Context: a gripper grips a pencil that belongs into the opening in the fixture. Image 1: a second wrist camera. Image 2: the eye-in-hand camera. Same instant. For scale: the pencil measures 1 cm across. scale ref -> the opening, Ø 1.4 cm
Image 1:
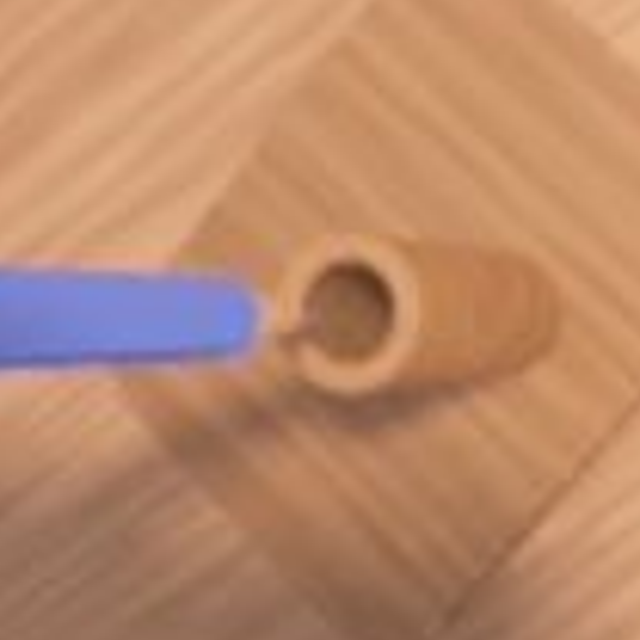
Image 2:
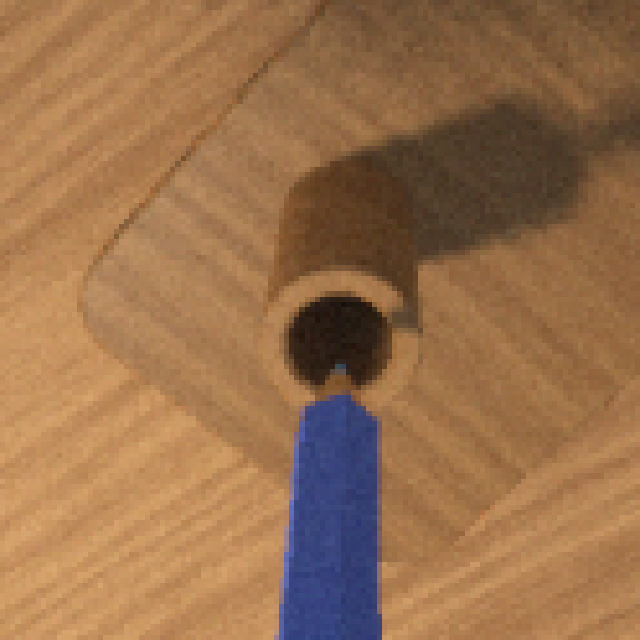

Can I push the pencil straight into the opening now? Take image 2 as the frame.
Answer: Yes. It's lined up and straight, so guide it straight in.
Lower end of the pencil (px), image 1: [309, 318]
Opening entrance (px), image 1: [344, 312]
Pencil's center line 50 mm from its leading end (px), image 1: [64, 318]
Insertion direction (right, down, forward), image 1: [0.32, -0.01, 0.95]
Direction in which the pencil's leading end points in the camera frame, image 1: [0.32, -0.01, 0.95]
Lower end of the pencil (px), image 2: [339, 367]
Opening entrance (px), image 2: [340, 345]
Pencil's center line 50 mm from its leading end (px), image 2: [331, 555]
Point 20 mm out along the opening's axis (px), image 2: [338, 404]
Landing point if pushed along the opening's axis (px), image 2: [340, 340]
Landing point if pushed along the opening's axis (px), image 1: [344, 318]
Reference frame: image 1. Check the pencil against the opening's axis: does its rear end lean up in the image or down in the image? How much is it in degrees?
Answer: 0°
